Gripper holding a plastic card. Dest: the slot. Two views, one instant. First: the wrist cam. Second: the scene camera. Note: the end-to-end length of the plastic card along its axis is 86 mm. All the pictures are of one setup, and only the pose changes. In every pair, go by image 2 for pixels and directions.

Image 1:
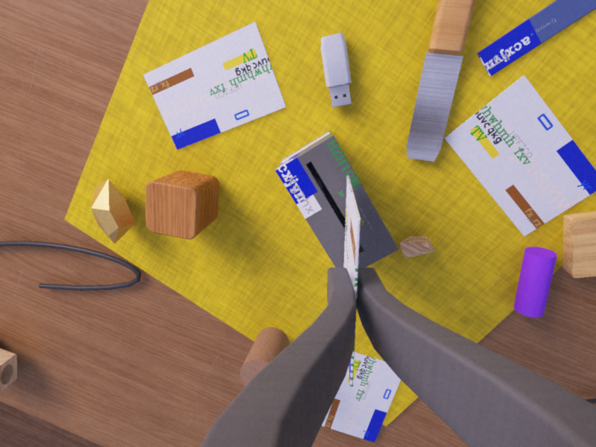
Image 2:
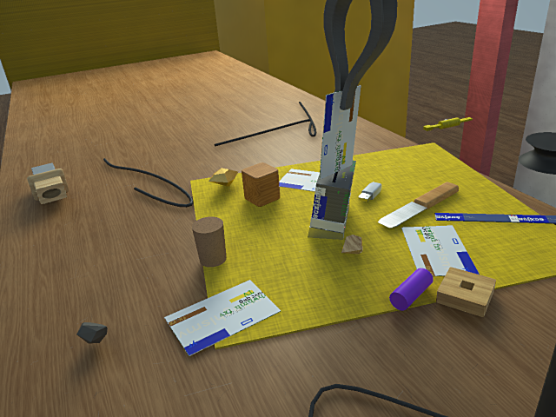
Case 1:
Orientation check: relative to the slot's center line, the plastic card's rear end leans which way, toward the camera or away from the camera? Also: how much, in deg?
Away, 2 deg

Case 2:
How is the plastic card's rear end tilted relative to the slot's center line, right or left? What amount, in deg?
Left, 3 deg

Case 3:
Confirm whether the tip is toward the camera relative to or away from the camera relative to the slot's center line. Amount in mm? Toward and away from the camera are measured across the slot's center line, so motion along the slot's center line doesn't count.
Toward, 10.3 mm
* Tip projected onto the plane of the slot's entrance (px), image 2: [335, 174]

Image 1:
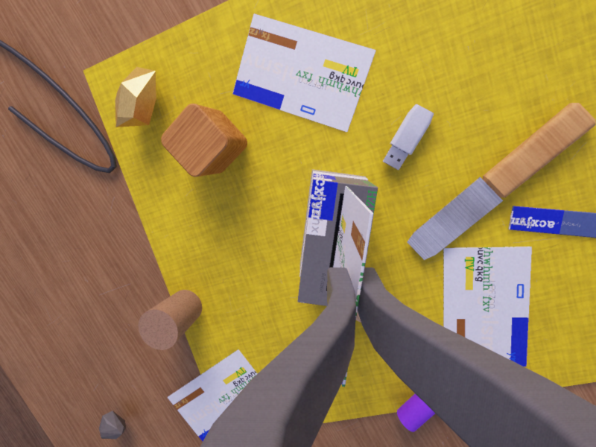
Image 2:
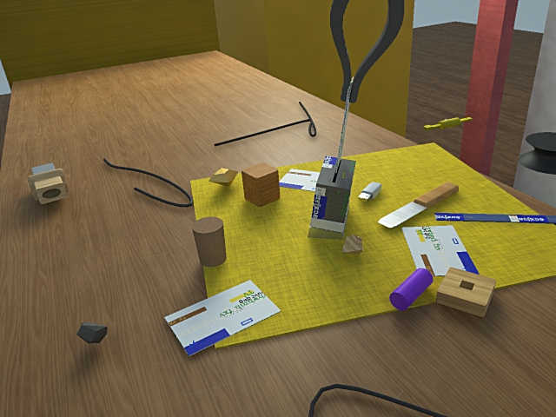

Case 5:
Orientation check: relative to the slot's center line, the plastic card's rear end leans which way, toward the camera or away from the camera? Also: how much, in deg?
Away, 2 deg

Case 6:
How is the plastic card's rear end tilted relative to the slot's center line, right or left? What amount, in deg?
0 deg

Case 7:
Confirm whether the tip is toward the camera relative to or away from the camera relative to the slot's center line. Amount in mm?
Away, 5.7 mm
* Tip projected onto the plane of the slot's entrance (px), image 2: [337, 168]

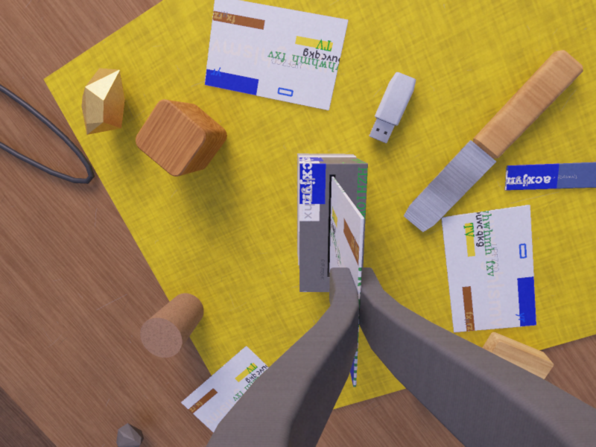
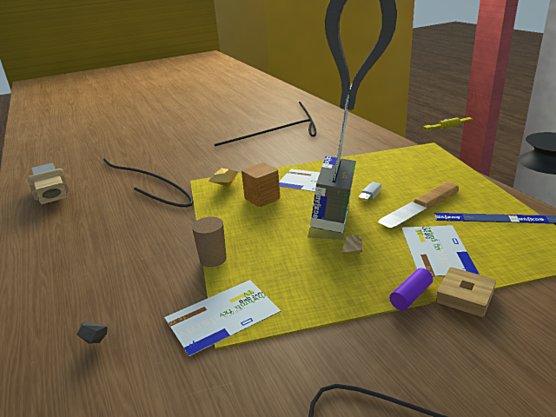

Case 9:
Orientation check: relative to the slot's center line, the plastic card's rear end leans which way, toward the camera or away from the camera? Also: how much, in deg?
0 deg

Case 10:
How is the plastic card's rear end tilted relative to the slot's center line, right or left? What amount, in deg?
0 deg

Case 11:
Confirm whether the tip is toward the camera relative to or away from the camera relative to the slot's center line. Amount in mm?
0.0 mm
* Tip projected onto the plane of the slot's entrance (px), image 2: [336, 170]
